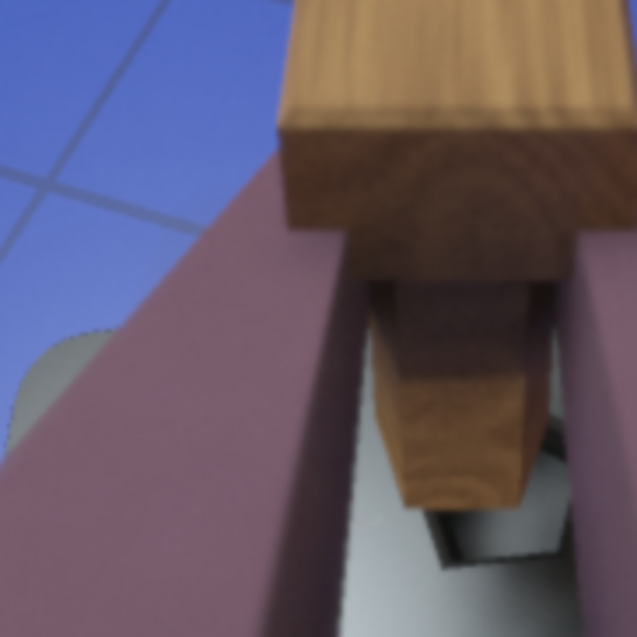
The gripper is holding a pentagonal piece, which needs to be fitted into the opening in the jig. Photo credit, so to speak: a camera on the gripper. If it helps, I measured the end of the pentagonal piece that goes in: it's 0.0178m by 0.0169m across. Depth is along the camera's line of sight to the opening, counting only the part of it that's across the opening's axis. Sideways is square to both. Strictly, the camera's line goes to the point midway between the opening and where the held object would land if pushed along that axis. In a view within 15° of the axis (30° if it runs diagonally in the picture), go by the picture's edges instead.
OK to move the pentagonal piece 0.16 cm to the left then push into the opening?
No. That move goes the wrong way. Swing the pentagonal piece's upper end 18° to the left and 4° nearer to the camera, pivoting on its tip. Move the pentagonal piece 0.16 cm to the right. Then guide it straight in.
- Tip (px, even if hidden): (462, 448)
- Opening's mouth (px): (498, 478)
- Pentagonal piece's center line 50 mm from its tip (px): (462, 76)
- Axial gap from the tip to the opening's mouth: 0.97 cm
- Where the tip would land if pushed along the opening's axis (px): (484, 484)
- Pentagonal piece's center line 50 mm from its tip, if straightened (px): (302, 191)
